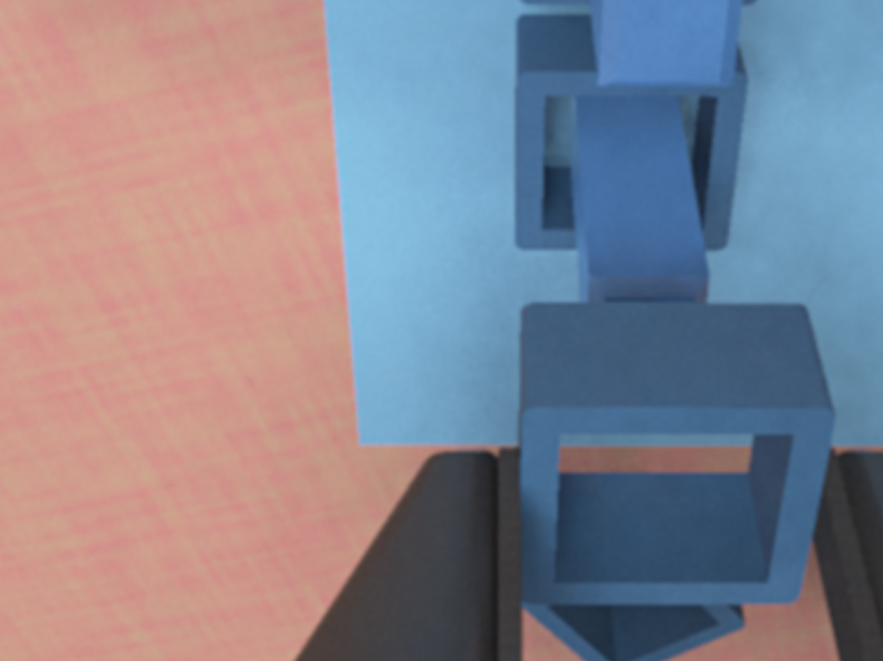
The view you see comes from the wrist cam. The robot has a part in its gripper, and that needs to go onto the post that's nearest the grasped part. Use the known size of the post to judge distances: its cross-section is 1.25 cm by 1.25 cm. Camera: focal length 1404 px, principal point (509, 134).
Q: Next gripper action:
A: It's lined up and straight, so slide it straight on.

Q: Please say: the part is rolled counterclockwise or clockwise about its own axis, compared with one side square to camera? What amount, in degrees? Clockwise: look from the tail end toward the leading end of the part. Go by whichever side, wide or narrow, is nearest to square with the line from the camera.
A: clockwise, 9°
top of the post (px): (646, 331)
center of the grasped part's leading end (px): (655, 402)
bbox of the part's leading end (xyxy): [517, 300, 809, 494]
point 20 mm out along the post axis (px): (664, 479)
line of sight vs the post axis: 44°
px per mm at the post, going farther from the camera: 7.0
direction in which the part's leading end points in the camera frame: [0.00, -0.58, 0.82]
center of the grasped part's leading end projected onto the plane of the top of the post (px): (646, 331)
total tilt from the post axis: 0°
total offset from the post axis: 0 mm
